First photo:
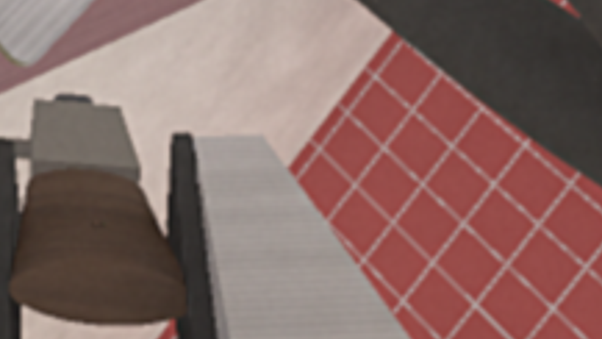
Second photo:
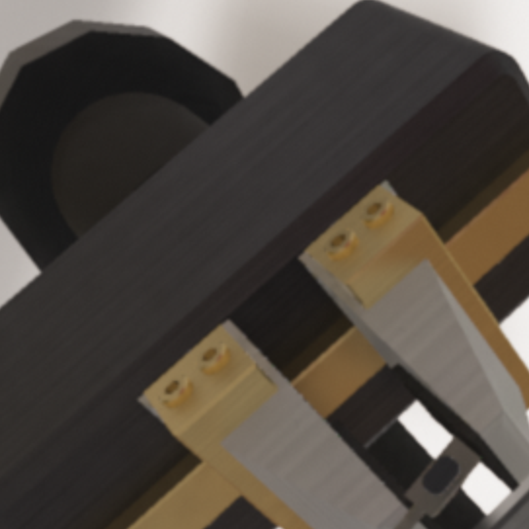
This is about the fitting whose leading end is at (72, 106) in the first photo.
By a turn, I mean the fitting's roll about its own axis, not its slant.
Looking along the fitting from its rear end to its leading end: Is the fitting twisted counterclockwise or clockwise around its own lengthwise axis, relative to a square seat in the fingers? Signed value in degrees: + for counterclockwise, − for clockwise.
-7
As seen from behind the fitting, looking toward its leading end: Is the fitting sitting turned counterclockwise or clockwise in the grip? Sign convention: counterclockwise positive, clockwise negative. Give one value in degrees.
-7
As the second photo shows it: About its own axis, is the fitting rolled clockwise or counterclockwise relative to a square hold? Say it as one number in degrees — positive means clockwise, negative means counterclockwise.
-7
